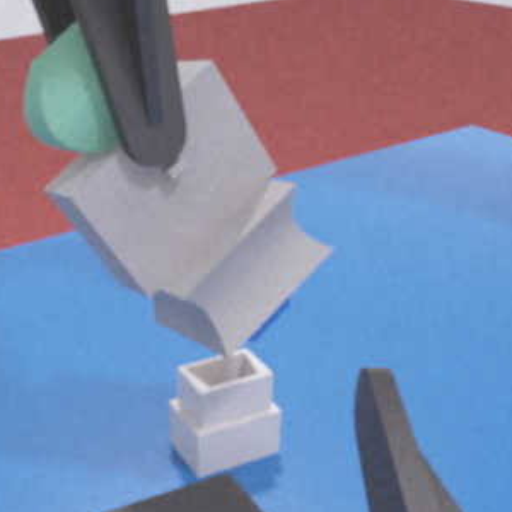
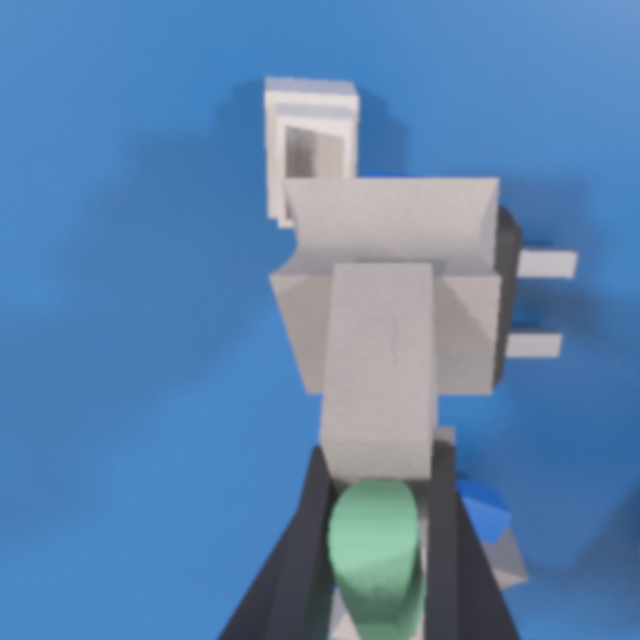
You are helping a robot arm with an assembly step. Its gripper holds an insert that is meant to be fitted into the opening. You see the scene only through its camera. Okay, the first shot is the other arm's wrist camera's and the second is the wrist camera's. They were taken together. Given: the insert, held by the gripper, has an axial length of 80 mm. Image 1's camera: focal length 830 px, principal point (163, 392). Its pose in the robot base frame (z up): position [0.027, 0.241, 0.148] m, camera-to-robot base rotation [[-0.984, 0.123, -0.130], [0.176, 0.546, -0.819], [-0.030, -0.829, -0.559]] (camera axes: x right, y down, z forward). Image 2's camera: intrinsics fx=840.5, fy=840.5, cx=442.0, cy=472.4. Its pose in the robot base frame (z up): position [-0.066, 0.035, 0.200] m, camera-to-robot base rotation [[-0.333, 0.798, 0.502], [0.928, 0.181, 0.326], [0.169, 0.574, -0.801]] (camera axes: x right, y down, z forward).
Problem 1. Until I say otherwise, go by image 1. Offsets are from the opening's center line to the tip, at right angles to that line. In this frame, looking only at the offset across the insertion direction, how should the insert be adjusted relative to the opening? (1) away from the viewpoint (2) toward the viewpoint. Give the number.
1
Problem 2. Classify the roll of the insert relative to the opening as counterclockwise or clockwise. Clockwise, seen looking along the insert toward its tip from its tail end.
Counterclockwise
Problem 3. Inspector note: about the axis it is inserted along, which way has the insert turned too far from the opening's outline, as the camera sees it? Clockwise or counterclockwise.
counterclockwise
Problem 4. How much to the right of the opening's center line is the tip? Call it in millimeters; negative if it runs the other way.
8.9
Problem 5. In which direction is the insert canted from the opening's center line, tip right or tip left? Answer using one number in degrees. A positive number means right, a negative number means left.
30
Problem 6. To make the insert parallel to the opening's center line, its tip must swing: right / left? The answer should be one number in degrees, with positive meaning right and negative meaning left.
-30
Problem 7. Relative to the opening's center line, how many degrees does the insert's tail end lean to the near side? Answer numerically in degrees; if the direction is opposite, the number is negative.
10
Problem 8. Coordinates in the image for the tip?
(260, 319)
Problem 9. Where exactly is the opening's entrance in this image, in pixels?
(224, 369)
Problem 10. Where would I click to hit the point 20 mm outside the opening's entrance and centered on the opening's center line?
(225, 304)
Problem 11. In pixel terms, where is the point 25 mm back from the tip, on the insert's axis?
(208, 244)
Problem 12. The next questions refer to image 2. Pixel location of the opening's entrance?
(314, 175)
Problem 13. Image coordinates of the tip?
(398, 201)
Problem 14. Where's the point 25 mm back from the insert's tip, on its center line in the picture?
(393, 317)
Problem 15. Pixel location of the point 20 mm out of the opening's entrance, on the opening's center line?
(320, 207)
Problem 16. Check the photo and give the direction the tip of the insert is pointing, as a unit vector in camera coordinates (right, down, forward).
[0.01, -0.91, 0.41]
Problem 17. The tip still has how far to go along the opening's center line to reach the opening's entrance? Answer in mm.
22.0 mm
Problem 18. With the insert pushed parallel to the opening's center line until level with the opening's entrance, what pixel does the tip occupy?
(385, 167)
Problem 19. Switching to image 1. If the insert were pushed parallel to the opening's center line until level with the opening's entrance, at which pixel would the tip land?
(257, 393)
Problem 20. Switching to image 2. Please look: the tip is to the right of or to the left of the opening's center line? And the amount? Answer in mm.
14.0 mm right
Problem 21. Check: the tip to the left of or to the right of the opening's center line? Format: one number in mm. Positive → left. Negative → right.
-14.0
